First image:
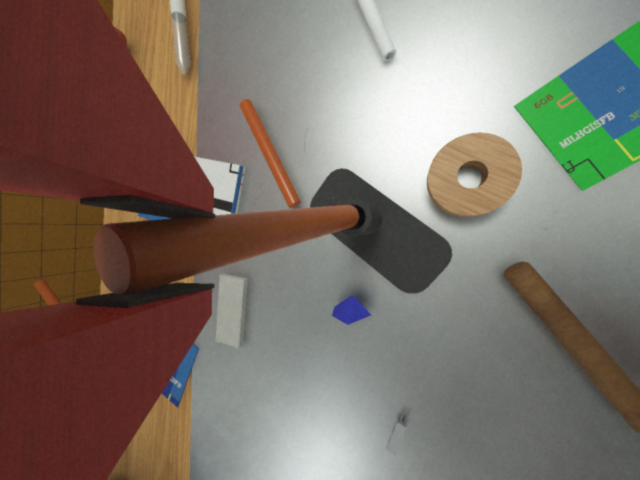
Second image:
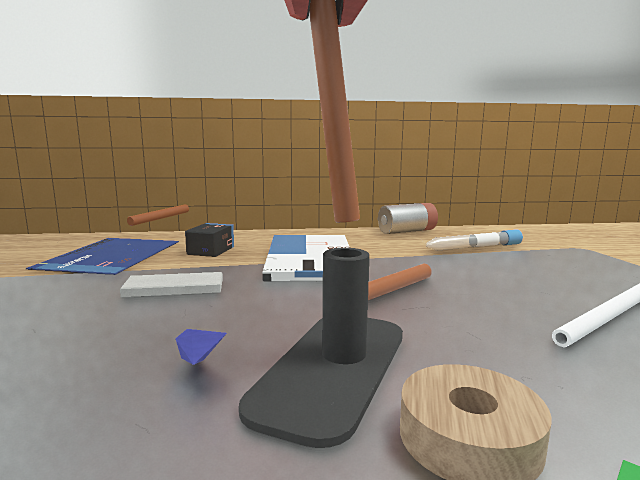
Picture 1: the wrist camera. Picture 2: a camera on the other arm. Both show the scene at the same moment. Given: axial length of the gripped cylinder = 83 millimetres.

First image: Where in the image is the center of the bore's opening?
(352, 217)
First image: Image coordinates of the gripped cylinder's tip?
(348, 216)
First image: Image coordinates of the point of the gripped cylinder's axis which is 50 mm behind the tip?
(274, 230)
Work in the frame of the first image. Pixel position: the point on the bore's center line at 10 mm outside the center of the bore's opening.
(347, 216)
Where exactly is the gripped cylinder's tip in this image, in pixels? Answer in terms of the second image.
(347, 220)
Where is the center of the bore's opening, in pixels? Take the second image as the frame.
(346, 253)
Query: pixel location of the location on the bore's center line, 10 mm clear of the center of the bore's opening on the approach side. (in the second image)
(346, 227)
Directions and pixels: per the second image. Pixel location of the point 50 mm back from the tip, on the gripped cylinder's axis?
(331, 82)
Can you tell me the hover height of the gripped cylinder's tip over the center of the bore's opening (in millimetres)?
12.7 mm
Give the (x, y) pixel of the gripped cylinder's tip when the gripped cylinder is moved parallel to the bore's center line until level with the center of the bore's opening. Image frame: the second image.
(346, 253)
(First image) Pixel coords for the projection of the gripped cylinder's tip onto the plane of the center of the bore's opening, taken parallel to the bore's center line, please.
(354, 217)
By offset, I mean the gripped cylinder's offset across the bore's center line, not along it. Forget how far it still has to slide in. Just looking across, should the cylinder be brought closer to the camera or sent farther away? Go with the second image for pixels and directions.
farther away
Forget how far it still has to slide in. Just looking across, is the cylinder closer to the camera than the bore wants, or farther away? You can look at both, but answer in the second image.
closer
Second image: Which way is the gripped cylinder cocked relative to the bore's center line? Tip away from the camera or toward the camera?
Toward
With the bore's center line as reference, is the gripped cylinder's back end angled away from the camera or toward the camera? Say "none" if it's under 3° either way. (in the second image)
Away
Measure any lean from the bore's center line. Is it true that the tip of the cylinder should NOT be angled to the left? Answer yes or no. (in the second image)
no
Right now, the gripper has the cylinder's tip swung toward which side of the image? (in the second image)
Right
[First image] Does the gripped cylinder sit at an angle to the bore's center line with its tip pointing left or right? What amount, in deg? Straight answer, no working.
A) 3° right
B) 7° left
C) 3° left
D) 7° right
D
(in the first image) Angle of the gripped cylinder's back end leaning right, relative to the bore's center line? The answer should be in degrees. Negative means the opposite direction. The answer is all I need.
-7
